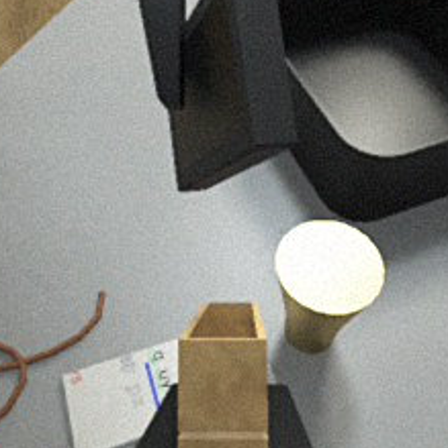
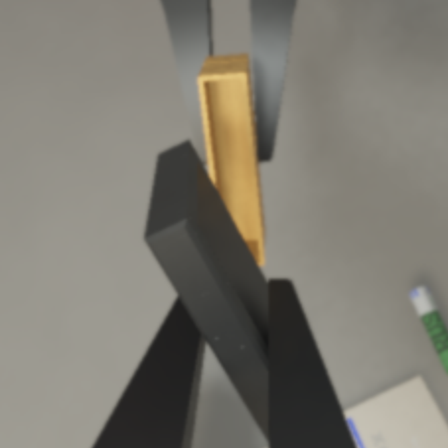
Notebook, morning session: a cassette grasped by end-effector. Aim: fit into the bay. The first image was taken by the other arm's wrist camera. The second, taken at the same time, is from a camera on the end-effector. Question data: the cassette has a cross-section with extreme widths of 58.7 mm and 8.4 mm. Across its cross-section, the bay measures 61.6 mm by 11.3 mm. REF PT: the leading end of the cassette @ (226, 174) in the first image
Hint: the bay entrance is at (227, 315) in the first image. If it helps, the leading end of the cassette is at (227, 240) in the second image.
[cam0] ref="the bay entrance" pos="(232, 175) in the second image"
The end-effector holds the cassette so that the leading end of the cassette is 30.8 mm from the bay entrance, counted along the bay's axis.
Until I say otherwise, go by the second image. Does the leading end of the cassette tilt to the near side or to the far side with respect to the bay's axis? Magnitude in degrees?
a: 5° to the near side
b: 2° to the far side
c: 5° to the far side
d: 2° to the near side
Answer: b
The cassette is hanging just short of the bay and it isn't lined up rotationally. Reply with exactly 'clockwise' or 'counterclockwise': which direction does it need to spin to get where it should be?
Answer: clockwise
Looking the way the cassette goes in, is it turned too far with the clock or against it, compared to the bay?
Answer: Against it
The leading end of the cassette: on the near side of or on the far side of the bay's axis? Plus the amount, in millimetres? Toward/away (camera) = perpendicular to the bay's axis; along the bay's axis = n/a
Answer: 2.5 mm to the far side
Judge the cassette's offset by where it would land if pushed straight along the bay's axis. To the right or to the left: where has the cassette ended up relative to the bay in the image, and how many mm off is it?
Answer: To the right, 0.8 mm
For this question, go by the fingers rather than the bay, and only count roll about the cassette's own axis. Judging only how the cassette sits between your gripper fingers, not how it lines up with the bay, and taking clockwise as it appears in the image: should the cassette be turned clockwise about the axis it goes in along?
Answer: Yes
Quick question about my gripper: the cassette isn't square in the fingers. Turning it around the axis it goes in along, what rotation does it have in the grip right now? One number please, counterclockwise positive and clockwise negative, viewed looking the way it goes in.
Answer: 25°
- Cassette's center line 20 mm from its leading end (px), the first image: (214, 89)
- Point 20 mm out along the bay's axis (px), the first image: (227, 221)
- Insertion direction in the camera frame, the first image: [0.01, 0.99, -0.14]
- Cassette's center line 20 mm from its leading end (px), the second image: (232, 291)
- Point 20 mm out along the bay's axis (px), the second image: (228, 209)
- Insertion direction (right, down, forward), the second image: [0.05, -0.29, 0.96]
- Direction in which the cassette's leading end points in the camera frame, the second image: [-0.07, -0.28, 0.96]
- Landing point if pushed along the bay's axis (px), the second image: (234, 183)
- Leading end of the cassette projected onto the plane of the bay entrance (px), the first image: (226, 314)
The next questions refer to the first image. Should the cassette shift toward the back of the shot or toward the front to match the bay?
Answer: Toward the front
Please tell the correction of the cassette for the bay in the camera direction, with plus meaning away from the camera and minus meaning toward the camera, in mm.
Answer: -2.6 mm
